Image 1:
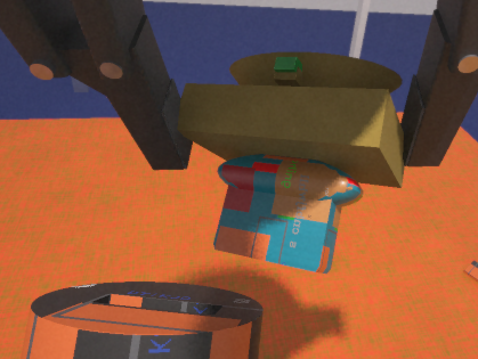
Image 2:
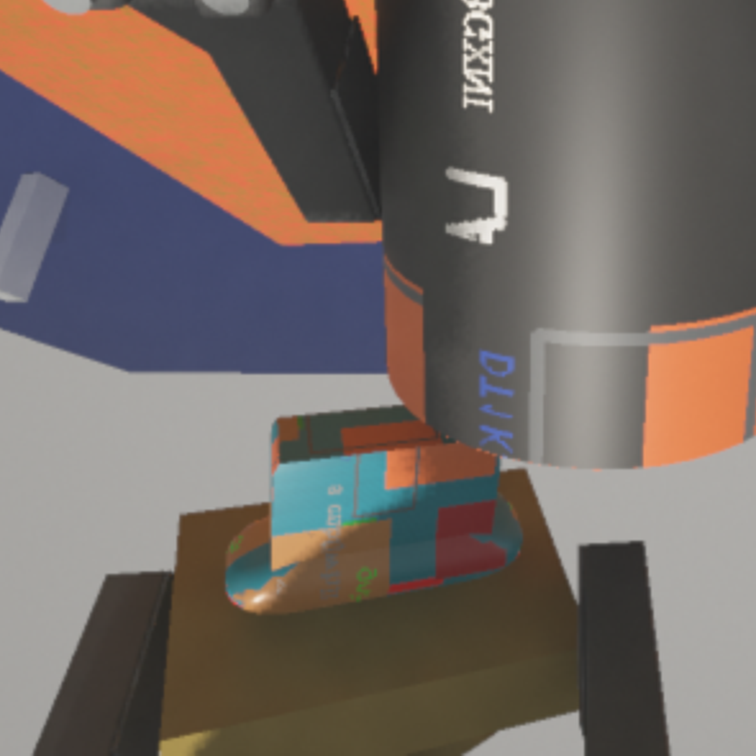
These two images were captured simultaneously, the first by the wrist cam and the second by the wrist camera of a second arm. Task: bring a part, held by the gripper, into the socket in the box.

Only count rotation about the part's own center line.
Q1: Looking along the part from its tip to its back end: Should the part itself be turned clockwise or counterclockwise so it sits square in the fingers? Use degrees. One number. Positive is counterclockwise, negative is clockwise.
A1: -20
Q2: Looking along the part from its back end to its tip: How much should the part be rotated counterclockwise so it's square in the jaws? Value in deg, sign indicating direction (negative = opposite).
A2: 20
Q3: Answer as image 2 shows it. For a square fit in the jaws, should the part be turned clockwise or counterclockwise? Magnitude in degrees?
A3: clockwise, 20°
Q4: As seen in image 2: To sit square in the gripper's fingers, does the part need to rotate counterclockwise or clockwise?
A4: clockwise
